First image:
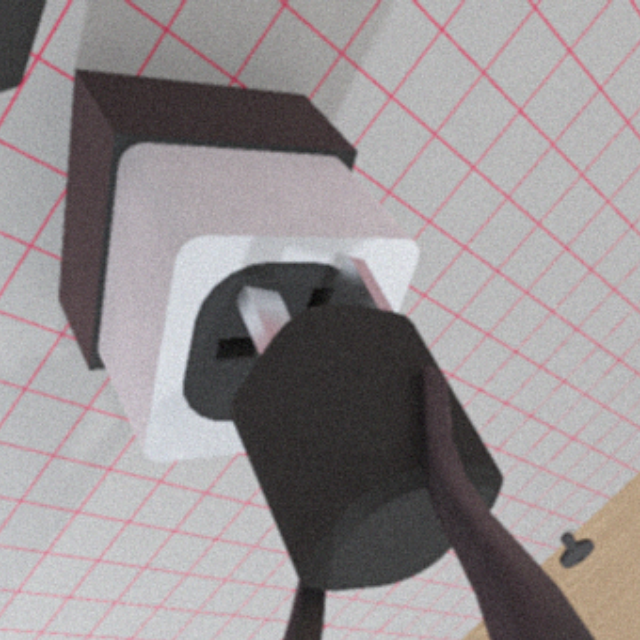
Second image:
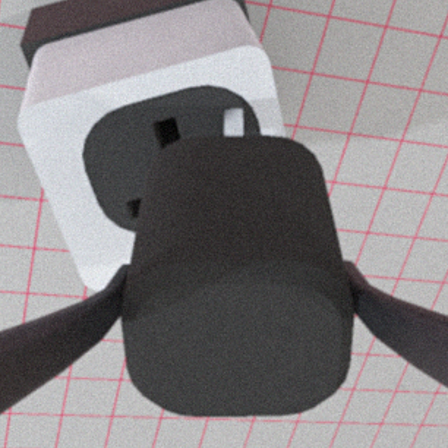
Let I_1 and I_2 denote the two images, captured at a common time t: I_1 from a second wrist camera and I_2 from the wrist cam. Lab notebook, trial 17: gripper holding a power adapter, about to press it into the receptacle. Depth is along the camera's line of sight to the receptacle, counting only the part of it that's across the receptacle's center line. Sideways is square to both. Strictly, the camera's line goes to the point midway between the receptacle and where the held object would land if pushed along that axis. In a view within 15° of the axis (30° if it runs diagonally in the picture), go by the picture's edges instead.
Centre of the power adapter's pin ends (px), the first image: (286, 299)
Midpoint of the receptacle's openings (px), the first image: (269, 346)
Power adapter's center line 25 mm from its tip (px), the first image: (331, 389)
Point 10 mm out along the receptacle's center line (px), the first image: (287, 374)
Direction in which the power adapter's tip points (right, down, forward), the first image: [-0.39, -0.79, 0.47]
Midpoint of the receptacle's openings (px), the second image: (177, 163)
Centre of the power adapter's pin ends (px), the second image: (234, 150)
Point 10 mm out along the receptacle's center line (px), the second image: (181, 185)
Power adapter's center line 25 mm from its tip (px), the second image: (235, 215)
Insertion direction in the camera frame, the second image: [-0.16, -0.41, 0.90]
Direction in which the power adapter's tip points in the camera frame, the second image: [0.00, -0.44, 0.90]
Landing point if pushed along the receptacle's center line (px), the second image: (232, 145)
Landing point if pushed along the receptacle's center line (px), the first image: (281, 292)
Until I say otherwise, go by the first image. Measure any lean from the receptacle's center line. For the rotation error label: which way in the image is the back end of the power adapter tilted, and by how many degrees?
Left, 6°
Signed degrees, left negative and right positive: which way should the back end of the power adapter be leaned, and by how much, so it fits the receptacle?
+6°
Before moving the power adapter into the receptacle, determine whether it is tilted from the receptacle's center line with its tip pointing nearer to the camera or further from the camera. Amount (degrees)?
7° nearer
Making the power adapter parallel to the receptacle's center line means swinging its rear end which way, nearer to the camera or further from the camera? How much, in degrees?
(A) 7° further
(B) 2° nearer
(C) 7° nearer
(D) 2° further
C
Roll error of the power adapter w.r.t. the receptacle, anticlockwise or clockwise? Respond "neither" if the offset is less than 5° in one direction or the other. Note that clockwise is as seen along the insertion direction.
Clockwise
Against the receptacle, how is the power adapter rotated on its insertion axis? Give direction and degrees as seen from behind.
Clockwise 12°
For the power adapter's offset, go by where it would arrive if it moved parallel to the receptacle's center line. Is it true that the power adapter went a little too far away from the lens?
No
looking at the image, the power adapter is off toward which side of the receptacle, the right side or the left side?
the right side
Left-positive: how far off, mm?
-8.5 mm
